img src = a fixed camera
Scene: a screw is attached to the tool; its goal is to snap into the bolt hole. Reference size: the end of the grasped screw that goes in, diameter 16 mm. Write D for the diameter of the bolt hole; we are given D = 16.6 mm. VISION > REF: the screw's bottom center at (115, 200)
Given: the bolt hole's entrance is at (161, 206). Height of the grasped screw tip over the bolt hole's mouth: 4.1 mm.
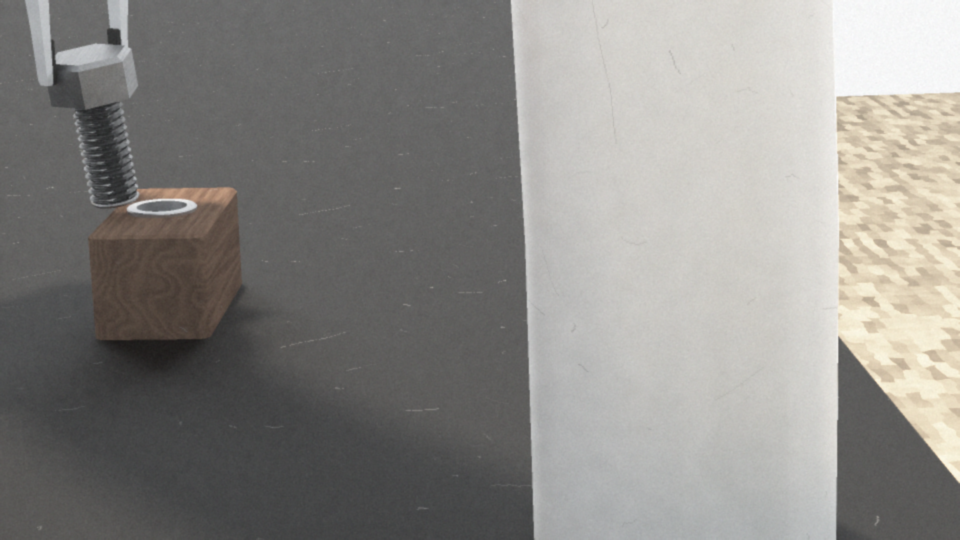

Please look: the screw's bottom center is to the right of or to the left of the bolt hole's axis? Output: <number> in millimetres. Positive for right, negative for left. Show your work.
Bottom at (115, 200), bolt hole at (161, 206)
Gap along the axis ≈ 4.1 mm
Pushed straight in, it lands at (116, 213)
Its miss has a component of 45.8 px left
Scale that way ≈ 3.11 px/mm
Offset = 45.8 / 3.11 = 14.7 mm
Answer: -14.7

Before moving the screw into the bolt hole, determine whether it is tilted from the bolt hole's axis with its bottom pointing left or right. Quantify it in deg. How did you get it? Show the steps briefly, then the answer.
Bottom at (115, 200)
30 mm back along its center line: (98, 112)
If it were straight, that would be at (108, 108)
The difference has a component of 10.6 px left
At about 3.19 px/mm, that's 10.6 / 3.19 = 3.3 mm
Its back end leans asin(3.3 / 30) = 6° that way, so its bottom points right
Answer: 6° right

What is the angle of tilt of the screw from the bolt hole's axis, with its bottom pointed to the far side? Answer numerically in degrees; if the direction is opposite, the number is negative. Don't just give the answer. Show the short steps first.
If it were straight, the screw would be seen about 78° from end-on
It's seen about 72° from end-on
Its back end leans 78 - 72 = 6° to the near side, so its bottom points to the far side
Answer: 6

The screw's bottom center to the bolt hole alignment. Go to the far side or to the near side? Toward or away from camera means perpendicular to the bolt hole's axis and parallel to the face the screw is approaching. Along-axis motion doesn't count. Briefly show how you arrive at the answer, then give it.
Bottom at (115, 200), bolt hole at (161, 206)
Gap along the axis ≈ 4.1 mm
Pushed straight in, it lands at (116, 213)
Its miss has a component of 4.1 px to the near side
Scale that way ≈ 0.66 px/mm
Offset = 4.1 / 0.66 = 6.2 mm
Answer: far side
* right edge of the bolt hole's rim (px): (187, 204)
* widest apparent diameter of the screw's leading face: 45 px
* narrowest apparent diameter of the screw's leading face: 14 px
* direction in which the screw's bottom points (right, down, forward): [0.11, 0.92, 0.37]
